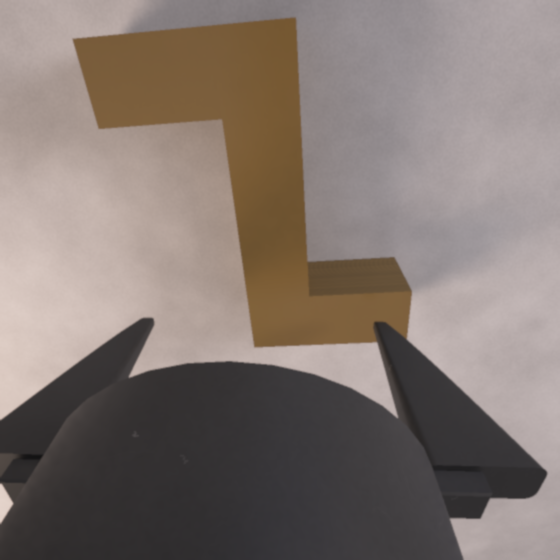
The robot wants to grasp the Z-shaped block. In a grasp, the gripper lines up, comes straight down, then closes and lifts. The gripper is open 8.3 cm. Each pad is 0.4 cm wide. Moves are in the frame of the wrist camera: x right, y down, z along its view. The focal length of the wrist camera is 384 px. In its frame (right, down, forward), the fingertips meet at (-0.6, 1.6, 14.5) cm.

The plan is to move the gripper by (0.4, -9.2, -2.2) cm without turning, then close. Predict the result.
A finger hits the Z-shaped block on the way in.

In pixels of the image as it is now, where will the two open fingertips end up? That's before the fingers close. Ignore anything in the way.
(145, 45) and (403, 44)

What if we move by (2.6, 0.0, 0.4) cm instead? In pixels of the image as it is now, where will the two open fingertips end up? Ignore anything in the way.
(223, 320) and (437, 323)

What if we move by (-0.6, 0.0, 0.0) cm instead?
(137, 321) and (356, 325)

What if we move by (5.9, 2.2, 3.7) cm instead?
(303, 358) and (478, 362)

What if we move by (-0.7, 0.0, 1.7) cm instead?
(151, 317) and (347, 320)

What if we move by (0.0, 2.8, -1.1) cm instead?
(143, 403) and (381, 409)

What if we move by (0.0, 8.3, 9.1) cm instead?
(202, 439) and (337, 443)

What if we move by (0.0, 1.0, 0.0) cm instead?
(154, 347) and (373, 351)
